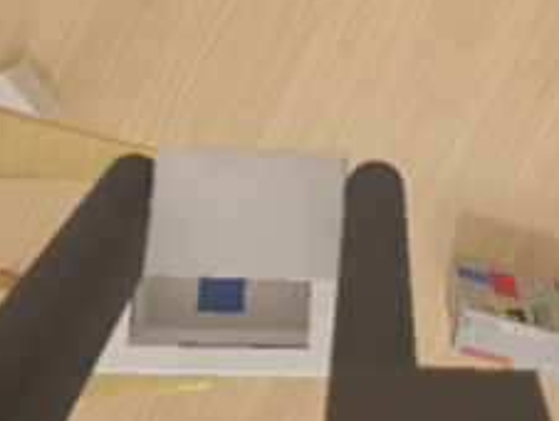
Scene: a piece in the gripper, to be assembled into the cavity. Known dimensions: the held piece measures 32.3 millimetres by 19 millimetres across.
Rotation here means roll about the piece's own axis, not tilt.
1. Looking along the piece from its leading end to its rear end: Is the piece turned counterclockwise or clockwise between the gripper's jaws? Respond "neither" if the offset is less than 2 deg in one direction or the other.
neither
